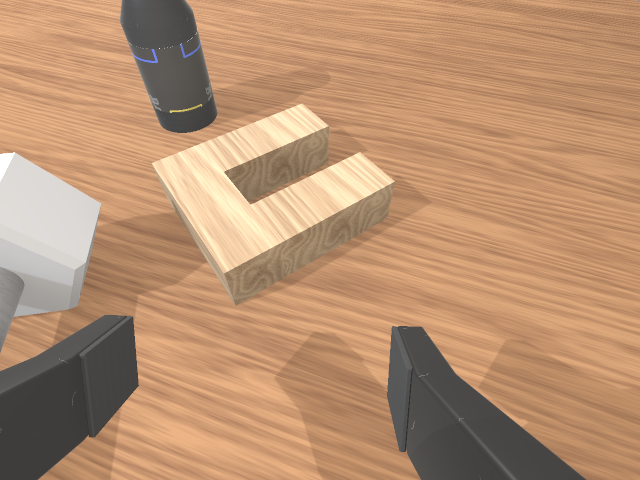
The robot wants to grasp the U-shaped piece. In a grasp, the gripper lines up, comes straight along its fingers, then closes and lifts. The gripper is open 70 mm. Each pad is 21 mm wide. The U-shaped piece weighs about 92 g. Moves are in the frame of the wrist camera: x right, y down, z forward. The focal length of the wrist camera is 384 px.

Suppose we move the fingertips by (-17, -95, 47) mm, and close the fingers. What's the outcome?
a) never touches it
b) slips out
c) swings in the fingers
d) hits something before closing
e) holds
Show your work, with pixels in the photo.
Open fingertips: (150, 81) and (324, 84)
Their height above the table: 74 mm
Way in: clear.
Between the pads: nothing. They close 51 mm to the side of it.
Answer: a

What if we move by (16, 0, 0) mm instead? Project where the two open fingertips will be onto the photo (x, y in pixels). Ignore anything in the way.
(194, 351) and (448, 361)

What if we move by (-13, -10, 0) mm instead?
(91, 316) and (342, 326)

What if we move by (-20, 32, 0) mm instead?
(64, 466) and (316, 479)
